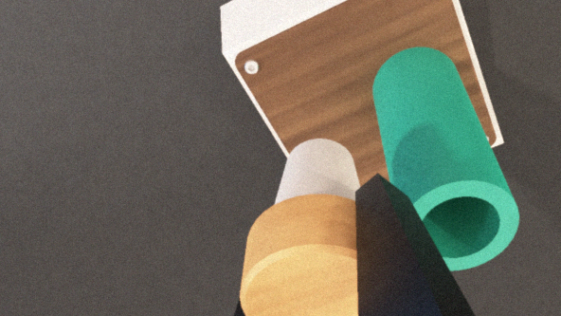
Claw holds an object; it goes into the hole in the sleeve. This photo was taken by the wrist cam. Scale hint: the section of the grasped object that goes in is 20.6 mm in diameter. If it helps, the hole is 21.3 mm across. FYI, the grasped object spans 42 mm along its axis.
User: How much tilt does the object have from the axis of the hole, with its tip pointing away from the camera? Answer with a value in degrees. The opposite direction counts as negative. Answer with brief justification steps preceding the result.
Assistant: If it were straight, the object would be seen about 35° from end-on
It's seen about 36° from end-on
Its rear end leans 36 - 35 = 1° away from the camera, so its tip points toward the camera
Final answer: -1
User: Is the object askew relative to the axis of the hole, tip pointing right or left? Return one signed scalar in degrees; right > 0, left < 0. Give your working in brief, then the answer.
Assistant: Tip at [320, 167]
30 mm back along its center line: [319, 258]
If it were straight, that would be at [324, 254]
The difference has a component of 6.4 px left
At about 5.04 px/mm, that's 6.4 / 5.04 = 1.3 mm
Its rear end leans asin(1.3 / 30) = 2° that way, so its tip points right
Final answer: 2
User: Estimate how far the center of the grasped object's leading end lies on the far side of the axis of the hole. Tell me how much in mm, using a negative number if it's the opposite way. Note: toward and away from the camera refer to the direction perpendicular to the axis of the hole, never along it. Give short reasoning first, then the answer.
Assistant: Tip at [320, 167], hole at [459, 228]
Gap along the axis ≈ 3.2 mm
Pushed straight in, it lands at [319, 159]
Its miss has a component of 95.5 px toward the camera
Scale that way ≈ 3.14 px/mm
Offset = 95.5 / 3.14 = 30.4 mm
Final answer: -30.4
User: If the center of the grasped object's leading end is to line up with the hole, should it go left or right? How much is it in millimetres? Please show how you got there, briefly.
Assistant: Tip at [320, 167], hole at [459, 228]
Gap along the axis ≈ 3.2 mm
Pushed straight in, it lands at [319, 159]
Its miss has a component of 123.2 px left
Scale that way ≈ 4.02 px/mm
Offset = 123.2 / 4.02 = 30.6 mm
Final answer: 30.6 mm right
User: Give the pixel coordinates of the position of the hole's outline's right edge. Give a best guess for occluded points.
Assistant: [500, 220]
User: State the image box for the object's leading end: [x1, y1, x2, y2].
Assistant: [286, 138, 354, 193]
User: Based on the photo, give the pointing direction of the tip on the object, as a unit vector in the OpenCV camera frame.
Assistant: [0.00, -0.69, 0.73]
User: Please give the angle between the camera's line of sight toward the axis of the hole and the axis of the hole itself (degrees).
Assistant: 43
